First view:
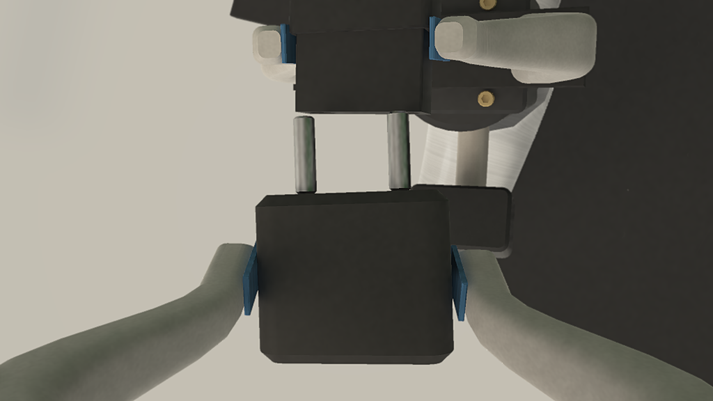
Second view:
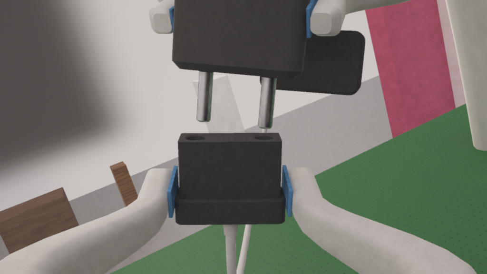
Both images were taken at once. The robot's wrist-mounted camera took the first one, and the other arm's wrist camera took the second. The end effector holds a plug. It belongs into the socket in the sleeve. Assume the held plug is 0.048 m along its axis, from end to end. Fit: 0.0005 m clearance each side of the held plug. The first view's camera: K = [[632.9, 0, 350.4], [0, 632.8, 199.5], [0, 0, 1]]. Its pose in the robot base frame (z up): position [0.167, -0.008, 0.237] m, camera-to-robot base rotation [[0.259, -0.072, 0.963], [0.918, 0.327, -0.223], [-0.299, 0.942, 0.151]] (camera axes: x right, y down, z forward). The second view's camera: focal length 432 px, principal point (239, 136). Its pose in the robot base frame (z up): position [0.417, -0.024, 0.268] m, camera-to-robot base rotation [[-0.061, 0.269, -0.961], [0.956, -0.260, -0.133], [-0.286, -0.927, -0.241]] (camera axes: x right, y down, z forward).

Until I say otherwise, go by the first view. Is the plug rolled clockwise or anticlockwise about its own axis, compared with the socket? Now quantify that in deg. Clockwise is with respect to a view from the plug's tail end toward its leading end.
clockwise, 11°
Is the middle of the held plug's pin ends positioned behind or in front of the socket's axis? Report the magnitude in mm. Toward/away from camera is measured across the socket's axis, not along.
in front, 10.7 mm
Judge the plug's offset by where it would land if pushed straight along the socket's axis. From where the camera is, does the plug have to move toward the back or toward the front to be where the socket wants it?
back
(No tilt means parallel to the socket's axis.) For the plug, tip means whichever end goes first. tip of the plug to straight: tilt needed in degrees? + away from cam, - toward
-4°
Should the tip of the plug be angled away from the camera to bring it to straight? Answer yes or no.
no
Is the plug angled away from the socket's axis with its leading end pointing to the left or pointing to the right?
left
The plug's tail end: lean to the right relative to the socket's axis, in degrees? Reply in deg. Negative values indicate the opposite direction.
3
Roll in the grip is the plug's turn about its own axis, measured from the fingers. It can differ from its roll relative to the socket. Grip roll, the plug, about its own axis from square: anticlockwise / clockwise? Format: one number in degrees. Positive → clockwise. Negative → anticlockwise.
-8
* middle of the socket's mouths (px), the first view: (362, 113)
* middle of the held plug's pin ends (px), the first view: (350, 114)
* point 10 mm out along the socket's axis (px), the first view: (361, 159)
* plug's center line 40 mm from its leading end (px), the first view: (356, 314)
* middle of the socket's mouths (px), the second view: (230, 137)
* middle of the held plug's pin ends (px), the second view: (233, 124)
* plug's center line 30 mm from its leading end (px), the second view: (241, 22)
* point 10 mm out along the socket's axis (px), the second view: (229, 101)
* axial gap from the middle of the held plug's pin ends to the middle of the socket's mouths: 0.9 mm
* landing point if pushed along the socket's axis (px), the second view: (233, 127)
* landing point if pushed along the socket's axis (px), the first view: (350, 109)
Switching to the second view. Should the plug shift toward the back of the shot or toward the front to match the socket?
Toward the front
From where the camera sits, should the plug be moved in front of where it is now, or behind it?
in front
